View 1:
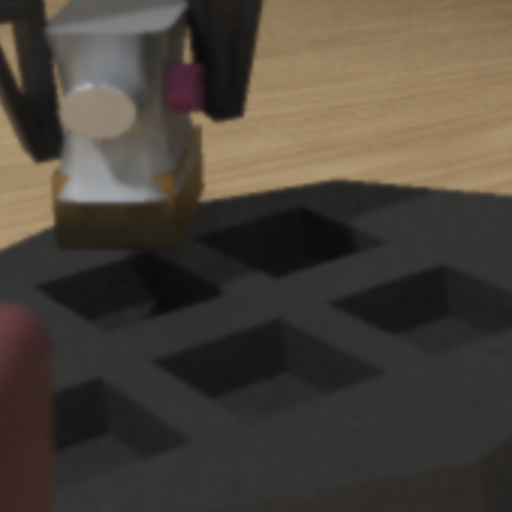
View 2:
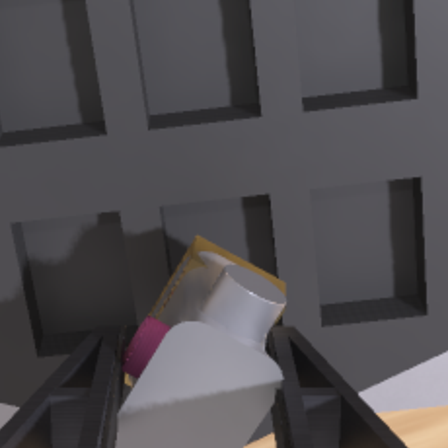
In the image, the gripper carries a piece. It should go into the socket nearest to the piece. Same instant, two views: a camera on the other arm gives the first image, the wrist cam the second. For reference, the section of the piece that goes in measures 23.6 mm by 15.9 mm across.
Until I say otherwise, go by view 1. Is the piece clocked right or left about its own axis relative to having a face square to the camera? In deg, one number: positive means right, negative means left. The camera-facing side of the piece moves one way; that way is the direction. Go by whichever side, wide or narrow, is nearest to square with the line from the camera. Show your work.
Across its leading end, its midline runs from x=78, y=222 to x=188, y=222
Square to the camera, that would run from x=77, y=226 to x=188, y=218
So it's rolled about 12° left
Answer: -12

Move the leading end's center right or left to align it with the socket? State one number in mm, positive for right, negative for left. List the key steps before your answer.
Leading end at x=133, y=222, socket at x=129, y=289
Gap along the axis ≈ 7.9 mm
Pushed straight in, it lands at x=142, y=277
Its miss has a component of 15.0 px right
Scale that way ≈ 7.4 px/mm
Offset = 15.0 / 7.4 = 2.0 mm
Answer: -2.0

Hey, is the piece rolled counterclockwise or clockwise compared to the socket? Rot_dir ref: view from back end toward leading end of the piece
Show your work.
Across its leading end, its midline runs from x=78, y=222 to x=188, y=222
Matched to the socket, that would run from x=81, y=233 to x=183, y=212
So it's rolled about 35° clockwise
Answer: clockwise

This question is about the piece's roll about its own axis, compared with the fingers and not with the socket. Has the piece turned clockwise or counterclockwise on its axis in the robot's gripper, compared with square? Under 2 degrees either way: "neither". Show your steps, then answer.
Across its leading end, its midline runs from x=78, y=222 to x=188, y=222
Square in the fingers, that would run from x=79, y=231 to x=185, y=214
So it's rolled about 29° clockwise
Answer: clockwise

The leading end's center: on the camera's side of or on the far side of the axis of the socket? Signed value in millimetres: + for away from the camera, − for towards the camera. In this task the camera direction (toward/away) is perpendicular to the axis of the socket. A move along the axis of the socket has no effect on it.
4.3

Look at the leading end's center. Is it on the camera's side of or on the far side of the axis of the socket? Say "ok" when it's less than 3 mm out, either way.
far side

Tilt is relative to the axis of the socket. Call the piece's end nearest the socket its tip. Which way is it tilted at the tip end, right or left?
left

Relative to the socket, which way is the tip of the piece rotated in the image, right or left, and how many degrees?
Left, 6 degrees

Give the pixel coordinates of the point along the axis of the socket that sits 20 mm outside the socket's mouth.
x=105, y=148

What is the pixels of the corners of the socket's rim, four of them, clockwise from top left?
x=32, y=286, x=150, y=250, x=231, y=293, x=106, y=333

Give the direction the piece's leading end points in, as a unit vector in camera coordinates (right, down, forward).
[0.03, 0.97, 0.26]

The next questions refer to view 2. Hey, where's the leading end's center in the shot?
x=205, y=313

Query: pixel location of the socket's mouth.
x=222, y=270

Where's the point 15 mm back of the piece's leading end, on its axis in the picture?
x=198, y=360

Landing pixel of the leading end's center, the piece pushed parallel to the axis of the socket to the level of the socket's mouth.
x=204, y=289

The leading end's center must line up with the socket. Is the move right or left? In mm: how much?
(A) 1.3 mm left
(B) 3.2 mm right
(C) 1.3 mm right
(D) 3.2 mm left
B

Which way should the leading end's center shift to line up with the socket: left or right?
right

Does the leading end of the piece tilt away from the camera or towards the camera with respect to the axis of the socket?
away

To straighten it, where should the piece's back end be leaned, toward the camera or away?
It should be leaned away from the camera.

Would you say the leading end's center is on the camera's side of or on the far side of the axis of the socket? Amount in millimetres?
3.5 mm to the far side

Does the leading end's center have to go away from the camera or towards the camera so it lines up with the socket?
towards
